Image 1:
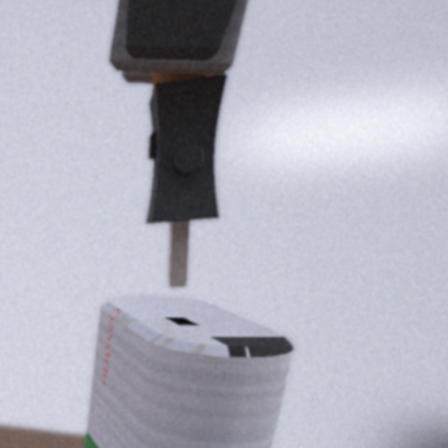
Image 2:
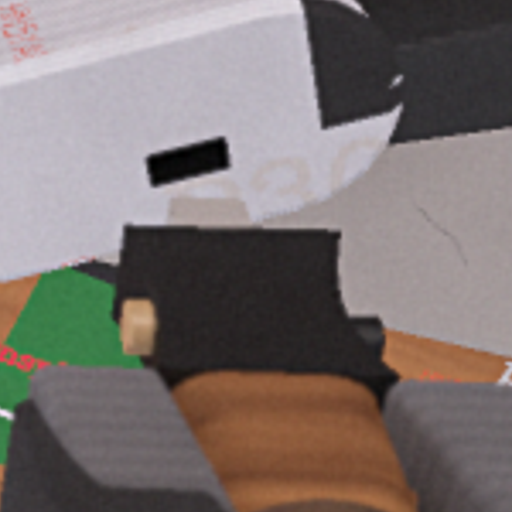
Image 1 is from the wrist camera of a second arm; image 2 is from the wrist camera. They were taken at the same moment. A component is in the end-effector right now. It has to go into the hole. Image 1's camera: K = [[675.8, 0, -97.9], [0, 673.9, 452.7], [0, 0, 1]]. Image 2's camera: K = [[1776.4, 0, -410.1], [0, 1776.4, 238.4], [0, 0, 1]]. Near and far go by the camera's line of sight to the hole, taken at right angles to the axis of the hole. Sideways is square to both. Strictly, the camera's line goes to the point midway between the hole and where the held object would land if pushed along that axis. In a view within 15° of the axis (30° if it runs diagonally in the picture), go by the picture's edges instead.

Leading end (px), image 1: [176, 286]
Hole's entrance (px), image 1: [181, 321]
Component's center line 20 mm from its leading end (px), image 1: [184, 97]
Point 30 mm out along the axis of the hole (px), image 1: [228, 29]
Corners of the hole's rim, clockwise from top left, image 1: [163, 317], [183, 317], [200, 325], [179, 325]
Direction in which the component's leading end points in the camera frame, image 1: [0.08, 0.95, 0.30]
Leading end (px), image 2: [203, 208]
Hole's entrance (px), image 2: [188, 162]
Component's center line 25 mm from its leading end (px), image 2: [282, 475]
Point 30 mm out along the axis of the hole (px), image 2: [330, 426]
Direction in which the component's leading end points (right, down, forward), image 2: [0.12, -0.56, 0.82]
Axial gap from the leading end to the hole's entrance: 4 mm
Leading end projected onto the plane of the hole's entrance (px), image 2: [188, 179]
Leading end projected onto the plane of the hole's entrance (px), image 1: [171, 321]
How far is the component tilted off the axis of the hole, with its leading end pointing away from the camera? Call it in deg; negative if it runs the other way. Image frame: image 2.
-3.0
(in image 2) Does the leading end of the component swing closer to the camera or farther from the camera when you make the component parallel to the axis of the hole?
Farther
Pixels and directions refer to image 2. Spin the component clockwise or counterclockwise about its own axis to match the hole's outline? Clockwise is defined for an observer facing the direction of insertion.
Counterclockwise
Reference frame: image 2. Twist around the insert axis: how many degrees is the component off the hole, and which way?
15.8°, clockwise
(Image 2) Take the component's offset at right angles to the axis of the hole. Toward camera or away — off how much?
1 mm away from the camera.
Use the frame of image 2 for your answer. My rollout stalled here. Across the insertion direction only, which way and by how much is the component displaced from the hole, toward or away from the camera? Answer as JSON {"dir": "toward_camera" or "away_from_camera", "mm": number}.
{"dir": "away_from_camera", "mm": 1}
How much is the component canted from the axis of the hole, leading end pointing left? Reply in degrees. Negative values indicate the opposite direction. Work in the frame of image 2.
-6.1
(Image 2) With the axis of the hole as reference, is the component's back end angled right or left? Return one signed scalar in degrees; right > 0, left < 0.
-6.1
